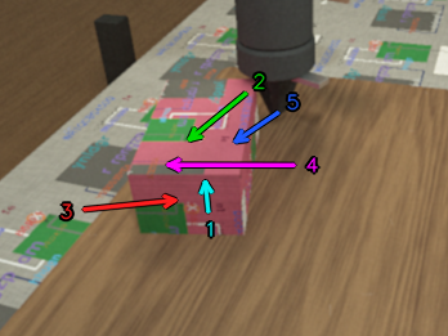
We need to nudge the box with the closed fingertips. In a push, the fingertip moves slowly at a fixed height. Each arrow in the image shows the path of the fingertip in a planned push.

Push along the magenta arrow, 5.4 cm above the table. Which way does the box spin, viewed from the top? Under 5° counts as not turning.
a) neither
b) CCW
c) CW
c
